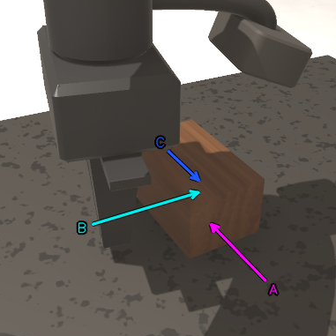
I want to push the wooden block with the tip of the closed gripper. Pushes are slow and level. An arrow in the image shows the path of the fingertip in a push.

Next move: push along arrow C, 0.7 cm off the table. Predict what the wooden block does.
It slides, and turns clockwise by about 20° (seen from above).
